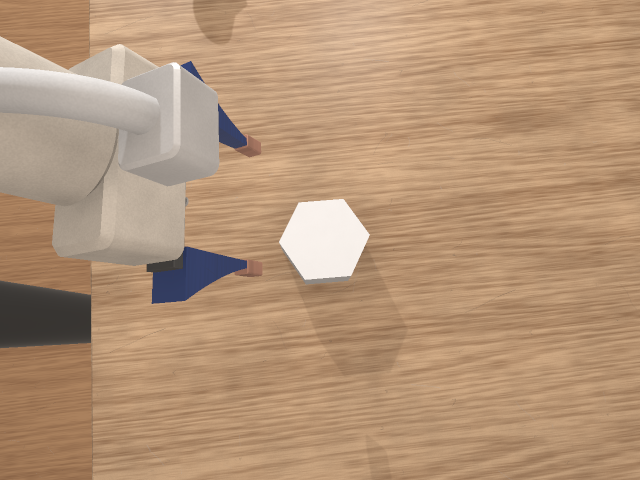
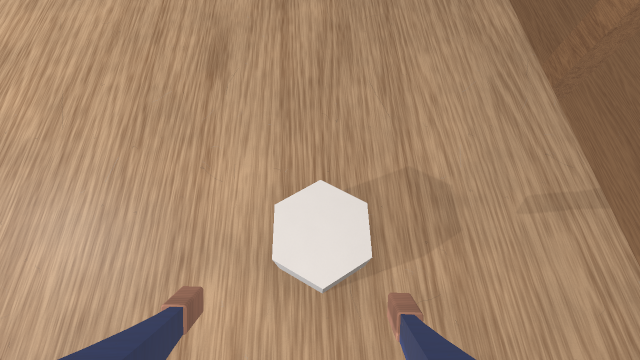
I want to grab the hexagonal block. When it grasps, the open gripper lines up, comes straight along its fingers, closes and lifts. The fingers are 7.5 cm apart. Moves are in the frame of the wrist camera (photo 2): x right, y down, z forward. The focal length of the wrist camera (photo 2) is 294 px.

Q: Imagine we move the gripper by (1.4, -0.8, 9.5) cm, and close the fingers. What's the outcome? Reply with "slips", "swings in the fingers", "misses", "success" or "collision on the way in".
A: success
